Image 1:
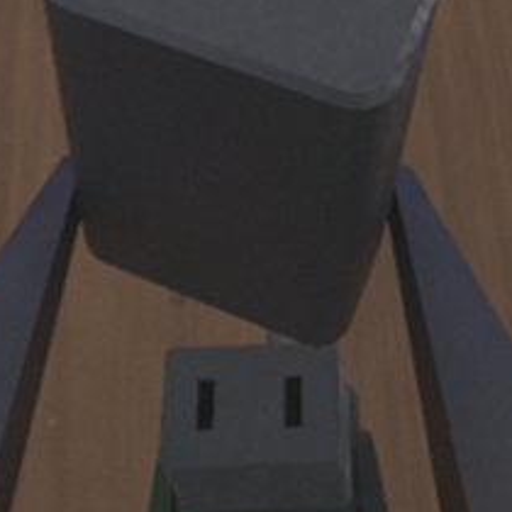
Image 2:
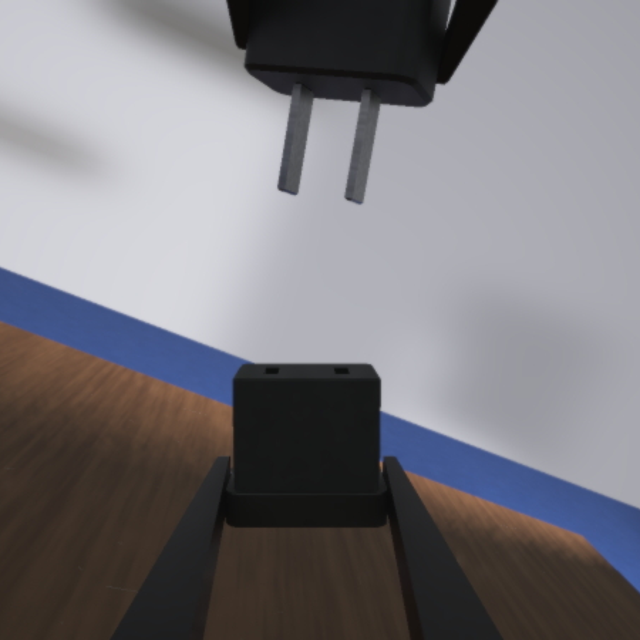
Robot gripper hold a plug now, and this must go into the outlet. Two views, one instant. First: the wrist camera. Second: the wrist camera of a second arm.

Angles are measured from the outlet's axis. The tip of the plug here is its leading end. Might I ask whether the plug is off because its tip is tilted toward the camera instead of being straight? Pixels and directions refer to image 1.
No
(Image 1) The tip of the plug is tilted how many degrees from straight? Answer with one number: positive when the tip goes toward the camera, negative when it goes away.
-3.7°
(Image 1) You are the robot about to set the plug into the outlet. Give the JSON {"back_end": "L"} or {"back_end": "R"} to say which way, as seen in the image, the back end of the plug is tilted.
{"back_end": "R"}
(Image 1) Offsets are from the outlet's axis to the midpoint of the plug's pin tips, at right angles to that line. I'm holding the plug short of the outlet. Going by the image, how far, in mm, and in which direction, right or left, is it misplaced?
2 mm, right
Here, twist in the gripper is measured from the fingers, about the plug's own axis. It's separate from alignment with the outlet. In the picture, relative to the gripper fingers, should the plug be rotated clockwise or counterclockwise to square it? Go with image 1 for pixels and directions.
It should be rotated counterclockwise.
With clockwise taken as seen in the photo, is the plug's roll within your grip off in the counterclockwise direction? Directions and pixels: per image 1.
No
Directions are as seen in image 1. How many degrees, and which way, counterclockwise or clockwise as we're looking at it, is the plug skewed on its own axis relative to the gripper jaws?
21.4 degrees clockwise
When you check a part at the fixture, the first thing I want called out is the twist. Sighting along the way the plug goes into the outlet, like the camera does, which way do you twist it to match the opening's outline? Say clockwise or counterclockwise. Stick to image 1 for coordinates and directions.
counterclockwise
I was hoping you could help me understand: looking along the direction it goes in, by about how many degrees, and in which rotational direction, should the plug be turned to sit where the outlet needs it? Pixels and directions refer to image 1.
21.4° counterclockwise
